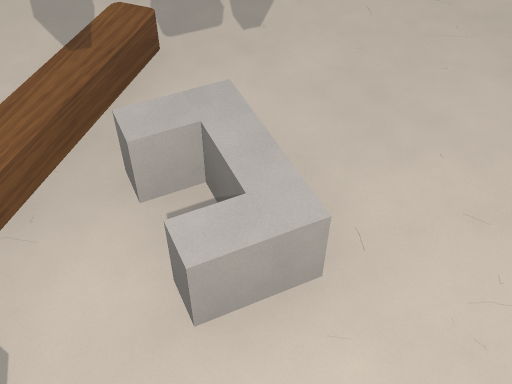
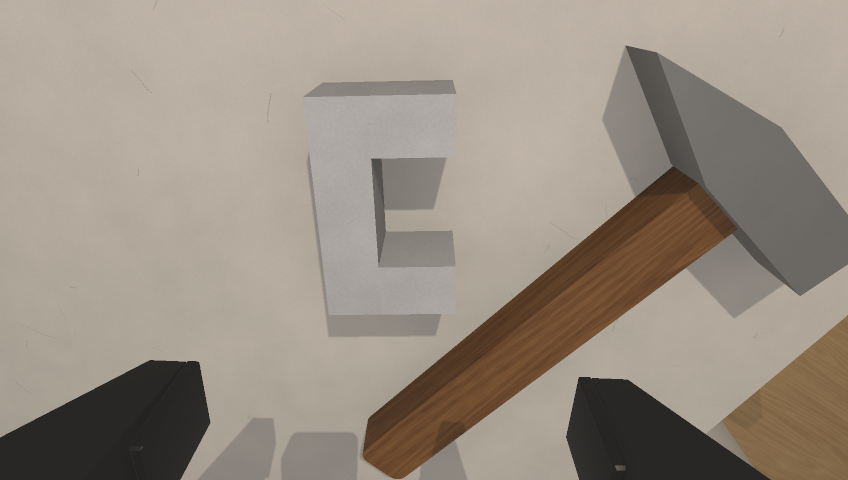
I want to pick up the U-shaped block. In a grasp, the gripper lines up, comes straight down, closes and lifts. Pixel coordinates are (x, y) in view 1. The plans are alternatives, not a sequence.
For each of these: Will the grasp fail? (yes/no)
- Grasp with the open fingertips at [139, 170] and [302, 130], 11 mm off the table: yes
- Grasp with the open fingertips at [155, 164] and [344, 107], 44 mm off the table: yes
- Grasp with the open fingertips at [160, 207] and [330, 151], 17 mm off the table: no
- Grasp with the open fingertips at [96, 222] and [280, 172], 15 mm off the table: no
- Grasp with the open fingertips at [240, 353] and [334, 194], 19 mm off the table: yes
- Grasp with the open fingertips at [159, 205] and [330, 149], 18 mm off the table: no
